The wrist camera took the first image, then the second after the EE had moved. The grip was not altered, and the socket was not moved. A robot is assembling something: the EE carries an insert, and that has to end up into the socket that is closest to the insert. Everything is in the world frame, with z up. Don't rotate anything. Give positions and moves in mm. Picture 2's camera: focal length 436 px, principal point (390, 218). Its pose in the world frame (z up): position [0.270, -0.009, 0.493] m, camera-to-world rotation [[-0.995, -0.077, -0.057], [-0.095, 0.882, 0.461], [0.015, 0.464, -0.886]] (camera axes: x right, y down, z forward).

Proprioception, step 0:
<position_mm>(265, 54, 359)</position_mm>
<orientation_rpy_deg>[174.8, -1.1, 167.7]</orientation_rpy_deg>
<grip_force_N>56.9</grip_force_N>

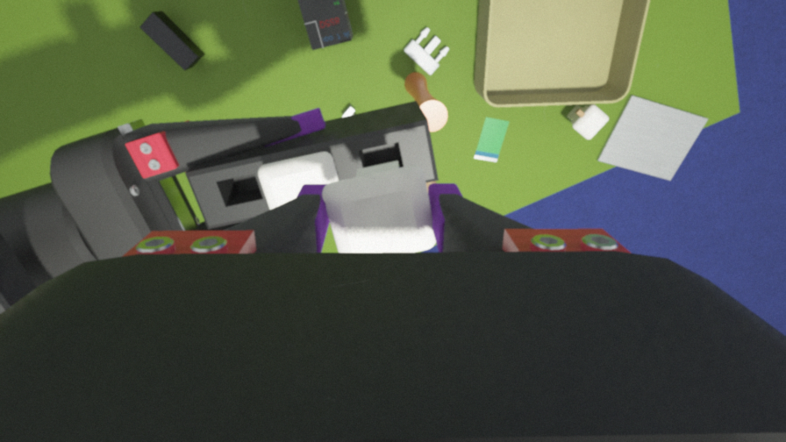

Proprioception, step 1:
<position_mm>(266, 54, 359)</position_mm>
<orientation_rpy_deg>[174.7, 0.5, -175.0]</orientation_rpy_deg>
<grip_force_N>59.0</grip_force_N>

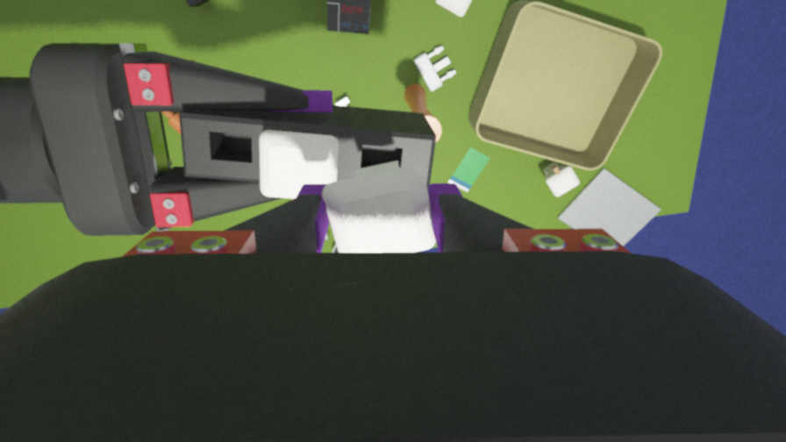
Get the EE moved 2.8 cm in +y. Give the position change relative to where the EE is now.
(0, 28, 0)
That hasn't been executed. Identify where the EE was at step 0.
(265, 54, 359)
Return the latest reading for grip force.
59.0 N
